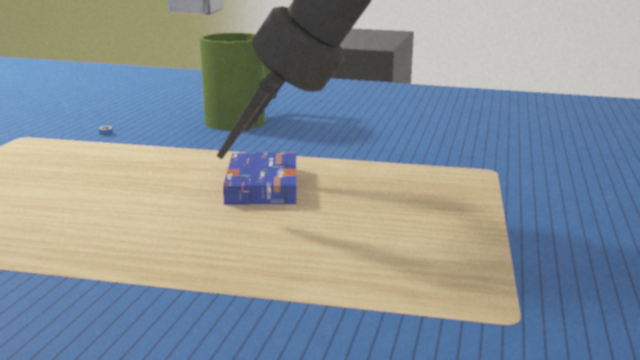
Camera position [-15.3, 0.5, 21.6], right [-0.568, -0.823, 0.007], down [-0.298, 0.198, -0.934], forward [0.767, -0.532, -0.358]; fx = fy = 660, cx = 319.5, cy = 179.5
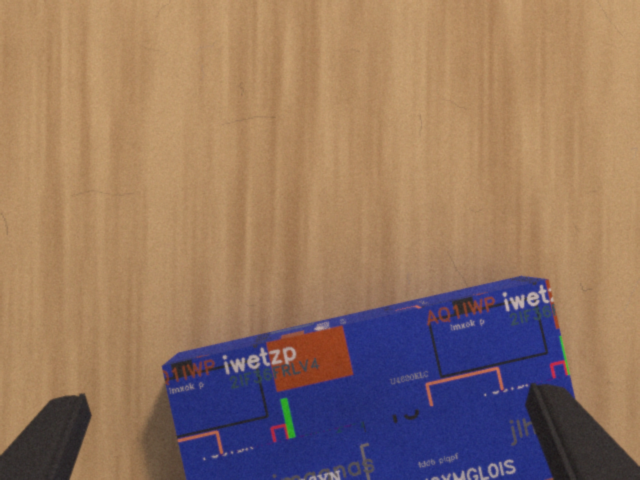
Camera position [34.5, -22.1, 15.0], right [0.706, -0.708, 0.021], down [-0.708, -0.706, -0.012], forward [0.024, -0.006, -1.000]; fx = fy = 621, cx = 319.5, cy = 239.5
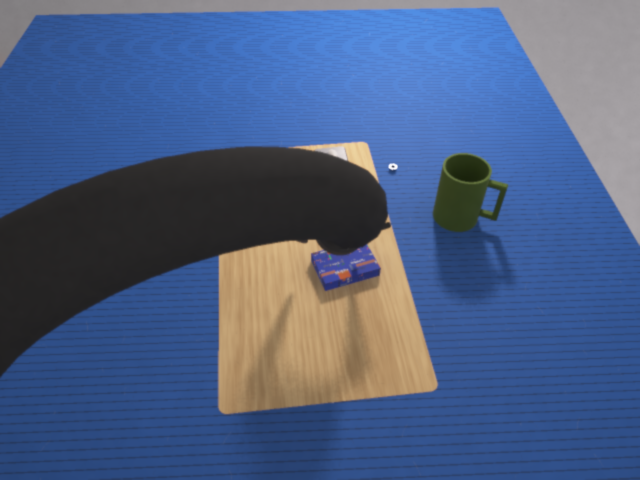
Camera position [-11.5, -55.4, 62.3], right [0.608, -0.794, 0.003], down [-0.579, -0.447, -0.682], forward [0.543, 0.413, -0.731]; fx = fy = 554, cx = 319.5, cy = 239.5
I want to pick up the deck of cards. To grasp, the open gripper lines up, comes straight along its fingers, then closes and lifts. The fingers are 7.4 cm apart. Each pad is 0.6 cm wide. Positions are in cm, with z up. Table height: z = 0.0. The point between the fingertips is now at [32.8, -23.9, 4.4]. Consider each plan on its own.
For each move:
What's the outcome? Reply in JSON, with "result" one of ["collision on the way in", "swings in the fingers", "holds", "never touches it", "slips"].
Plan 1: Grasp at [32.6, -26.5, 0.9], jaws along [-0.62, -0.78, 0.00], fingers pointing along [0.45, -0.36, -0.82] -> {"result": "holds"}
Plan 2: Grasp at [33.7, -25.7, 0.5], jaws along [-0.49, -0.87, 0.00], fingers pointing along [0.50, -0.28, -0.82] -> {"result": "collision on the way in"}
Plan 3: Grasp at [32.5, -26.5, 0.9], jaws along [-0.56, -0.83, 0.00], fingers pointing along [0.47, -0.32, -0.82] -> {"result": "holds"}
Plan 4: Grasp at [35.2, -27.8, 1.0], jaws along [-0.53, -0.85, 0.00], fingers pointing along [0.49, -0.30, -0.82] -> {"result": "holds"}
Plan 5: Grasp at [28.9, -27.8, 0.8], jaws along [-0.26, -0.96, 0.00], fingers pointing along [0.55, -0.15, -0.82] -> {"result": "collision on the way in"}
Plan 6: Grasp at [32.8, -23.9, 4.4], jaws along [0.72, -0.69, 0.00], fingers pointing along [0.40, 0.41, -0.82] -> {"result": "never touches it"}
